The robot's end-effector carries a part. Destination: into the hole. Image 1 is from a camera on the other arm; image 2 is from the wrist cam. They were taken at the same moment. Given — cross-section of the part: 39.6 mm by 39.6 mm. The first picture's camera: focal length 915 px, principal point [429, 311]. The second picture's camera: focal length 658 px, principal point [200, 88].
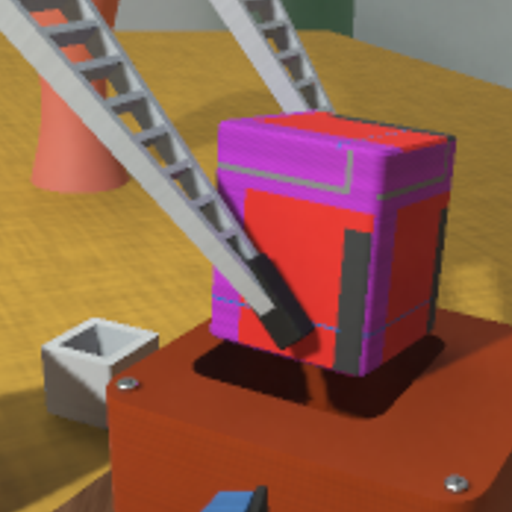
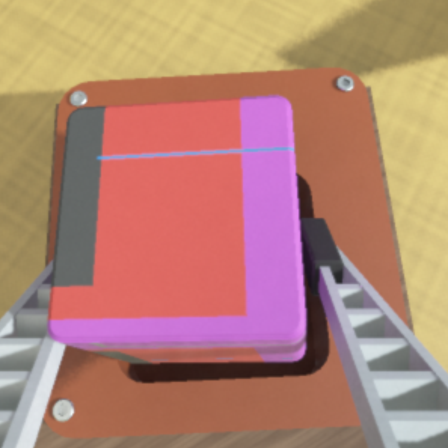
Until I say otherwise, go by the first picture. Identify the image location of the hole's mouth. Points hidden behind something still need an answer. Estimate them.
[325, 353]
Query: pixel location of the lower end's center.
[327, 332]
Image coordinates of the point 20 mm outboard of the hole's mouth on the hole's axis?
[328, 275]
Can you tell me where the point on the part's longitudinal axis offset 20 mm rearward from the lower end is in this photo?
[333, 250]
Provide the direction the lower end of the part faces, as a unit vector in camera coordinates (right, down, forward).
[-0.11, 0.94, 0.32]
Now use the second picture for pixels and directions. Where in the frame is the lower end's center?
[211, 267]
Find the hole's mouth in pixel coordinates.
[218, 269]
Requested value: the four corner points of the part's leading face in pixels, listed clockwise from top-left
[132, 190], [290, 183], [301, 357], [124, 359]
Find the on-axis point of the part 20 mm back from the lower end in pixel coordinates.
[198, 248]
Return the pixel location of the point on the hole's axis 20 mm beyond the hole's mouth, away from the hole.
[216, 249]
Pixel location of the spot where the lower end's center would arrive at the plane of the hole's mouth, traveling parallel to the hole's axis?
[211, 272]
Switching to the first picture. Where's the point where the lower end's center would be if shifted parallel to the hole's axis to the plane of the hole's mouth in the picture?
[326, 350]
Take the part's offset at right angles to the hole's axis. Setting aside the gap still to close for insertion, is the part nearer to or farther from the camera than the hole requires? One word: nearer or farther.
farther
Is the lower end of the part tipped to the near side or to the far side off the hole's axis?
near side
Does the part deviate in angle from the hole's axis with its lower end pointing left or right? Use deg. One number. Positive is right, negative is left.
-2
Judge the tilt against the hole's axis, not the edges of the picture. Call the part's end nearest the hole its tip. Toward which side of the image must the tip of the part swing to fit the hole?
Right
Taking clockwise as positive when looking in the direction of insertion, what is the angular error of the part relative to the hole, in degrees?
2°
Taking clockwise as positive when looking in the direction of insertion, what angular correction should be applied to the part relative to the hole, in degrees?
-2°
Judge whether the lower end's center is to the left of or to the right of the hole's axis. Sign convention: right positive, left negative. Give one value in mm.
0
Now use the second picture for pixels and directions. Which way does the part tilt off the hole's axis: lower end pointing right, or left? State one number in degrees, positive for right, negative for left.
5
